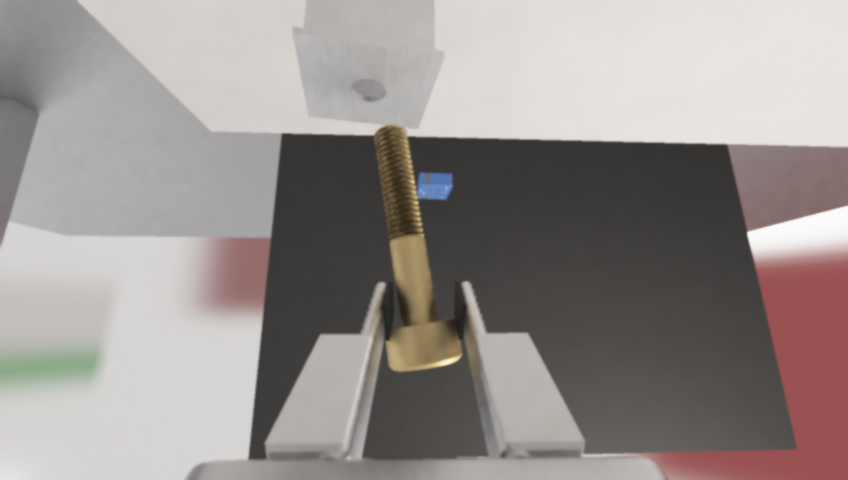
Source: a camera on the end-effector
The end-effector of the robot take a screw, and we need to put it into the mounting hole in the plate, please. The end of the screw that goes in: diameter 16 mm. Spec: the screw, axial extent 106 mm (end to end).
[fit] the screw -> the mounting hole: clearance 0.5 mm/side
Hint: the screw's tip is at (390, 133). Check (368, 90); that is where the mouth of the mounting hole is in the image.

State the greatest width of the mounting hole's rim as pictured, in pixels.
36
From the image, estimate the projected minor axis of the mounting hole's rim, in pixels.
22
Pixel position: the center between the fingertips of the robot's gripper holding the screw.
(423, 297)
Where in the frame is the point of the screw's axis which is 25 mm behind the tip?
(397, 181)
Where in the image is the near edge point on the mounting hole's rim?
(368, 78)
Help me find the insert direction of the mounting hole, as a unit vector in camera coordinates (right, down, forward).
[0.00, -0.97, 0.23]
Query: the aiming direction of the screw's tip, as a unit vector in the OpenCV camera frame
[-0.16, -0.96, 0.22]
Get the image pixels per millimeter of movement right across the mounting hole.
2.1
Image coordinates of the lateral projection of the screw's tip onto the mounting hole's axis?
(367, 128)
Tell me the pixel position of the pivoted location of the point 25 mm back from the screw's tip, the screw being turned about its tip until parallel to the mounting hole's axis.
(389, 181)
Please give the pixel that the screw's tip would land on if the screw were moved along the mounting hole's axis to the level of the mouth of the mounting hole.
(391, 95)
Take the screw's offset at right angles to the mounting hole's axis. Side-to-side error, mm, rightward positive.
10.9 mm
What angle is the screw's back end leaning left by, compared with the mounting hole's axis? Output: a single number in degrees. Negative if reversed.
-9
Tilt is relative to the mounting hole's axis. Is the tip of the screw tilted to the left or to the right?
The tip is tilted to the left.
